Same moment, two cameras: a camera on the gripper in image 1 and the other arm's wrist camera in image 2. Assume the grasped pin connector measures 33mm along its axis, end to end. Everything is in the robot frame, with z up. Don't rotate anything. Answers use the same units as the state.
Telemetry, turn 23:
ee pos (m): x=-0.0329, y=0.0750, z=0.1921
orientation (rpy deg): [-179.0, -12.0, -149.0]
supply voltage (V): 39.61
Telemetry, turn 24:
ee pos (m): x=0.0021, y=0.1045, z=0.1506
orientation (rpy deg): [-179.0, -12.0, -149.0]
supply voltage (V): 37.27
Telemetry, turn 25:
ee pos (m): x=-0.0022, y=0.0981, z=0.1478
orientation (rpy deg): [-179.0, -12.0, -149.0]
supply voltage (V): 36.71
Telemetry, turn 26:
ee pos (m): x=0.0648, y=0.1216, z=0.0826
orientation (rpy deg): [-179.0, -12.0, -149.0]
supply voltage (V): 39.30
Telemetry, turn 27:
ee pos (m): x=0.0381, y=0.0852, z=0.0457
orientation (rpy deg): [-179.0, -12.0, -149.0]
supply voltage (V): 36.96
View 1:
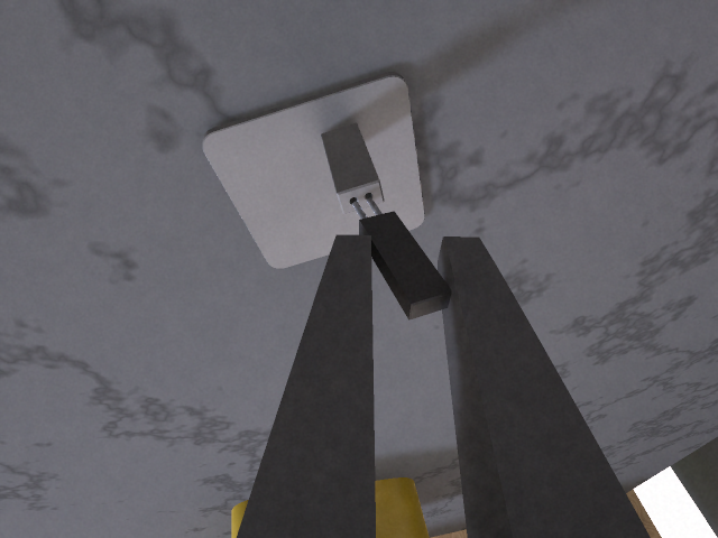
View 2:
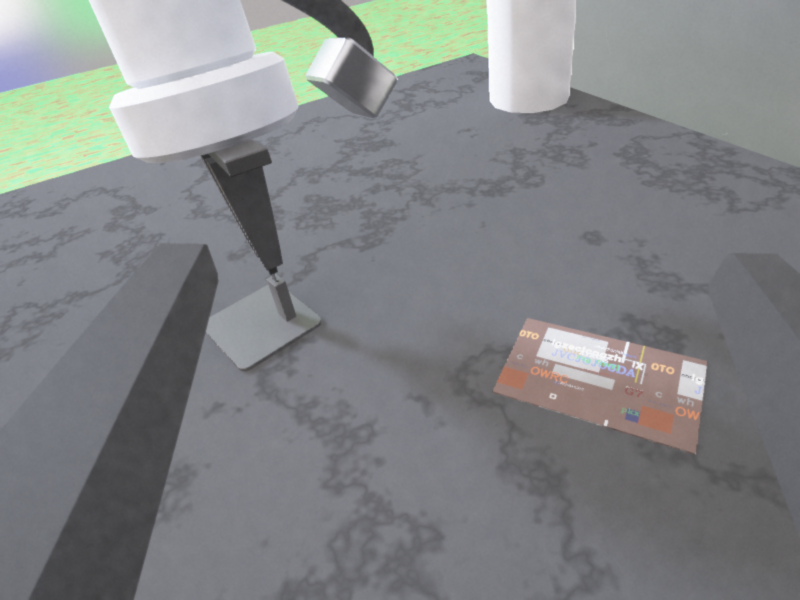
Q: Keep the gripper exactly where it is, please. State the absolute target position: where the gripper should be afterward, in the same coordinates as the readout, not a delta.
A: x=0.0381, y=0.0852, z=0.0457
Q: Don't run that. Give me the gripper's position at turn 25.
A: x=-0.0022, y=0.0981, z=0.1478
